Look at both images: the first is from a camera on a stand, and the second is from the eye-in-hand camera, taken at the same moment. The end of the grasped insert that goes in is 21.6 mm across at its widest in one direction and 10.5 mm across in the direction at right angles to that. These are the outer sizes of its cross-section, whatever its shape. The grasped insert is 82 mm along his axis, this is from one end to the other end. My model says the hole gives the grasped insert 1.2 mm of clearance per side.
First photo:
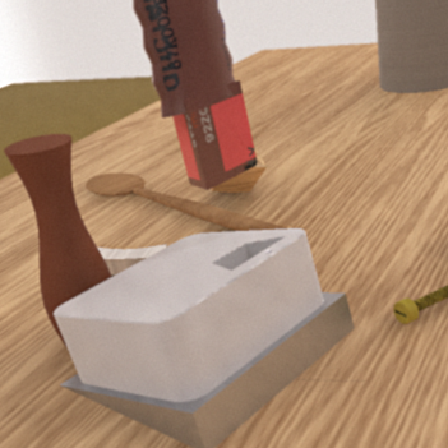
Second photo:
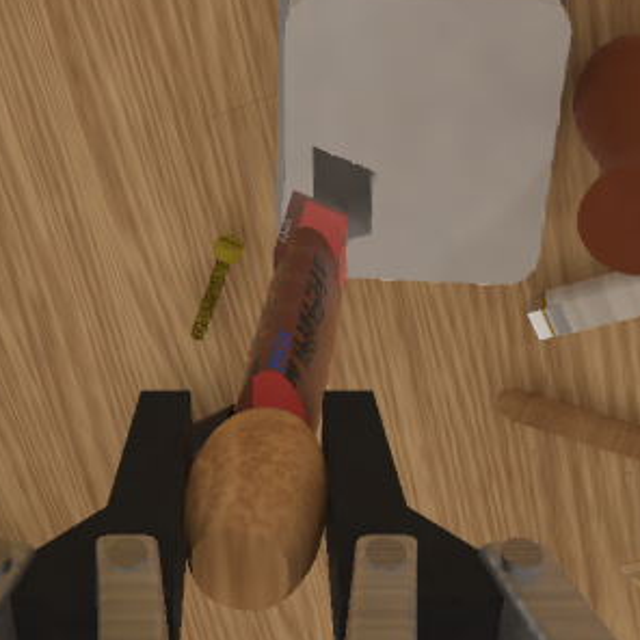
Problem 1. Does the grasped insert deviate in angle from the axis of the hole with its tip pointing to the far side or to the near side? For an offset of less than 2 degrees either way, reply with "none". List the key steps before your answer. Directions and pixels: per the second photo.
Tip at [320, 240]
50 mm back along its center line: [280, 405]
If it were straight, that would be at [310, 407]
The difference has a component of 0.1 px to the far side
At about 5.34 px/mm, that's 0.1 / 5.34 = 0.0 mm
Its tail end leans asin(0.0 / 50) = 0° that way
So: none
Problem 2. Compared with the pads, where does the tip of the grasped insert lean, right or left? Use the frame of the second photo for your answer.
Right
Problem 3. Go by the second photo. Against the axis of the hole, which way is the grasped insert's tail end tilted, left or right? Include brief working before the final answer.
Tip at [320, 240]
50 mm back along its center line: [280, 405]
If it were straight, that would be at [310, 407]
The difference has a component of 29.6 px left
At about 6.73 px/mm, that's 29.6 / 6.73 = 4.4 mm
Its tail end leans asin(4.4 / 50) = 5° that way, so its tip points right
So: Left
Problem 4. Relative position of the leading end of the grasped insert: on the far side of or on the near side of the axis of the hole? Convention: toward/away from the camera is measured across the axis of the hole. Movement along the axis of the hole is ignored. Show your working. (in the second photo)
The second photo: tip at [320, 240], hole at [341, 201]
The first photo: tip at [219, 177], hole at [243, 252]
Let g be the gap along the axis, d the offset away from the second photo's camera, and s the offset to the right in the second photo
s ≈ -3.8 mm
In the second photo it looks 7.4 mm out along the axis: 0.47 g + 0.89 d + 0.02 s = 7.4
In the first photo it looks 21.7 mm out along the axis: 0.96 g + 0.19 d + 0.2 s = 21.7
Solving: g = 24.3 mm, d = -4.4 mm
So: Near side
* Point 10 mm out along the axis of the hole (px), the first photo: [234, 220]
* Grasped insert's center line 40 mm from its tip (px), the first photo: [183, 25]
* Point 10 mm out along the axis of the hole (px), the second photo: [340, 224]
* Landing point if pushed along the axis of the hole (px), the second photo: [324, 183]
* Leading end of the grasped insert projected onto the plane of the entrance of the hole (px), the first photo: [244, 258]
